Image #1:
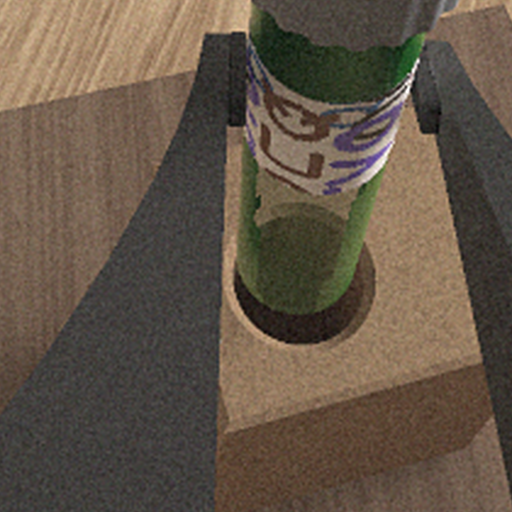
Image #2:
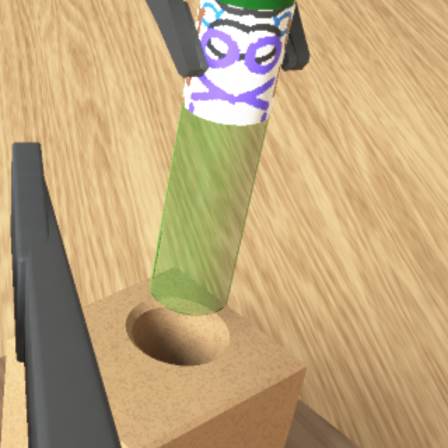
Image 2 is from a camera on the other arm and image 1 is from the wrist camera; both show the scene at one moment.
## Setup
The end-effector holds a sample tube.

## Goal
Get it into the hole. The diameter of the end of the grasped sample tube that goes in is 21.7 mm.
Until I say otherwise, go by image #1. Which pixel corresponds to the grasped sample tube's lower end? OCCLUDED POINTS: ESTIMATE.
(295, 256)

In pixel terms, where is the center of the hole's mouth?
(299, 274)

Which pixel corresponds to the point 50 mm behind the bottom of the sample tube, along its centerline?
(315, 144)

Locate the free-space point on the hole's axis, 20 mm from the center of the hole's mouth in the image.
(311, 232)

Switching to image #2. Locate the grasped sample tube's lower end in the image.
(188, 294)

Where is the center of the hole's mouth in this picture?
(177, 330)

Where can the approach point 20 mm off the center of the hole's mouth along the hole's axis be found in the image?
(187, 274)

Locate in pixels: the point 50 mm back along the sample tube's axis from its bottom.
(220, 133)

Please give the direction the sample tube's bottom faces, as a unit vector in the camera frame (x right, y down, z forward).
[-0.06, 0.86, 0.51]

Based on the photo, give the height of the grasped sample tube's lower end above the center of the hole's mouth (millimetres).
11.6 mm

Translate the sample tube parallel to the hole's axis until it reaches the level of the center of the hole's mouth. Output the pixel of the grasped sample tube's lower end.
(182, 326)

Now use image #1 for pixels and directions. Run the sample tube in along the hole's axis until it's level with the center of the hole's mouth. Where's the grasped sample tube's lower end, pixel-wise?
(288, 279)

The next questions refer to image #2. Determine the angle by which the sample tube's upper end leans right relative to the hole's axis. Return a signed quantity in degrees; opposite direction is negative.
1

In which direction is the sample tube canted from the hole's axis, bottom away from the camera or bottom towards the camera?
towards

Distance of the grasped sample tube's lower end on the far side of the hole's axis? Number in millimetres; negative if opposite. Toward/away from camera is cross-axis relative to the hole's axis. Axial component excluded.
2.1

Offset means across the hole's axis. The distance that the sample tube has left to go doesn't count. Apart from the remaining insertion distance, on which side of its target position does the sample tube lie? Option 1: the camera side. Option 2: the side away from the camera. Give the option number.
2
